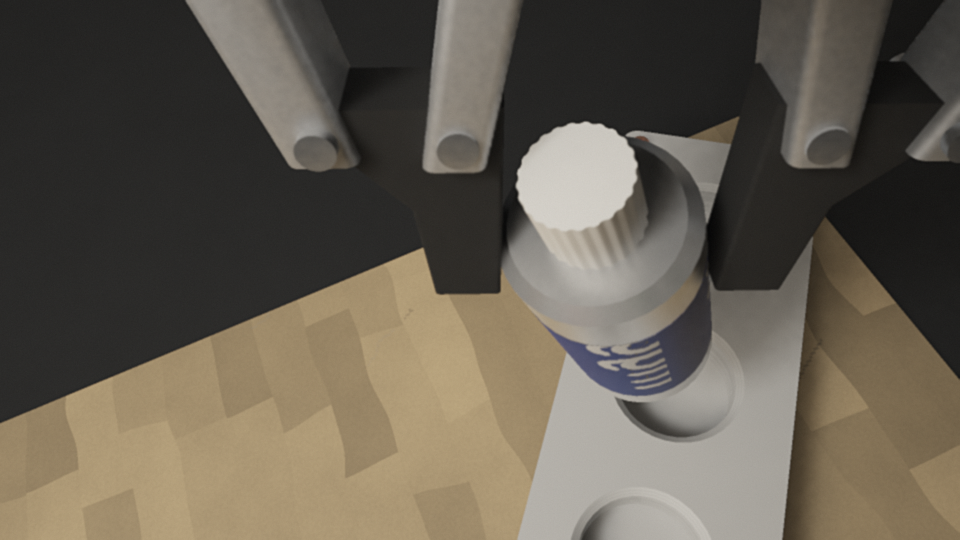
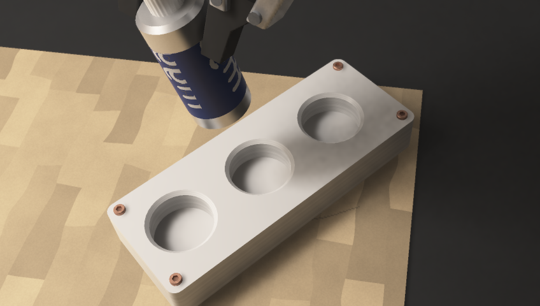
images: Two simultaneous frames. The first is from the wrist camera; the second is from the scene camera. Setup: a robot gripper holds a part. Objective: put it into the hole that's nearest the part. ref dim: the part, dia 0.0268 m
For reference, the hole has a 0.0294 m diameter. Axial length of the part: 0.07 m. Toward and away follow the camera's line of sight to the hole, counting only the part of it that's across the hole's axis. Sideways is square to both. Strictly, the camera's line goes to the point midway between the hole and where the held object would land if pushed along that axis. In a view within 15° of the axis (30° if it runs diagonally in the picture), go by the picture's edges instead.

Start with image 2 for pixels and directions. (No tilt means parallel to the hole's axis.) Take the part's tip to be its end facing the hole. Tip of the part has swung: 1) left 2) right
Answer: 2
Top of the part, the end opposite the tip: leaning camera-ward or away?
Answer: Away
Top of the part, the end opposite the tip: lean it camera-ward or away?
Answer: Camera-ward
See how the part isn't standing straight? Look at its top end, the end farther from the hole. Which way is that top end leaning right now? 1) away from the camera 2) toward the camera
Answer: 1
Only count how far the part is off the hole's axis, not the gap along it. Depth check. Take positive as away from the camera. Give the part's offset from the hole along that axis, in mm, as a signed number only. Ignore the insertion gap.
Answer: +4.4
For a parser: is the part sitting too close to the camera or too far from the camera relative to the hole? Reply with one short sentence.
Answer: It is too far from the camera.
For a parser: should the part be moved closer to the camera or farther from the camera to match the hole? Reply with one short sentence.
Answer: It should be moved closer to the camera.
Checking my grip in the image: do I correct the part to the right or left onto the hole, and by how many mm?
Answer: Right, 12.2 mm
